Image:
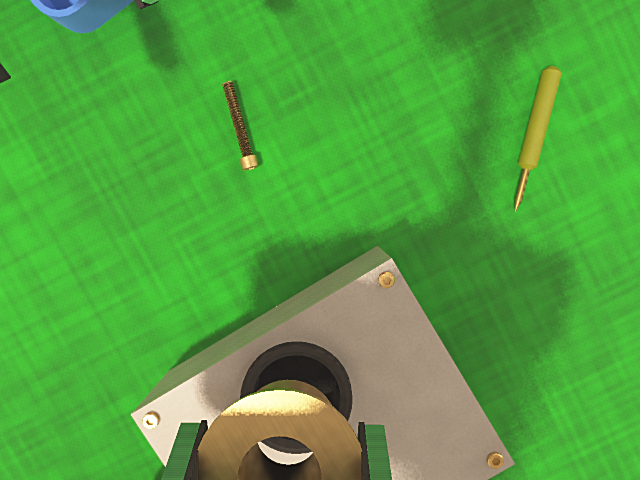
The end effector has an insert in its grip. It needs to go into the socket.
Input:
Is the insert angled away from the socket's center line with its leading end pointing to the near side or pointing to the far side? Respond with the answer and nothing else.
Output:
far side
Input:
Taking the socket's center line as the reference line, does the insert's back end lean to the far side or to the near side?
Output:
near side
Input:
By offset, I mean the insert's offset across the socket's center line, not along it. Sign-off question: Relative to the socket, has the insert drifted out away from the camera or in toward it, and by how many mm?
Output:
In toward the camera, 1.2 mm
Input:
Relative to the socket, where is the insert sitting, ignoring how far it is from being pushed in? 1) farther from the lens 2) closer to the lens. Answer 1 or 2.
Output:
2
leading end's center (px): (288, 430)
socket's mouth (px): (296, 400)
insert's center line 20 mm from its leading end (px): (283, 458)
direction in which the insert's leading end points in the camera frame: [-0.01, 0.06, 1.00]
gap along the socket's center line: 24.1 mm
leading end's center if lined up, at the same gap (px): (292, 435)
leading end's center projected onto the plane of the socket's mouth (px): (293, 396)
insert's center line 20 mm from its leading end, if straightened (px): (283, 469)
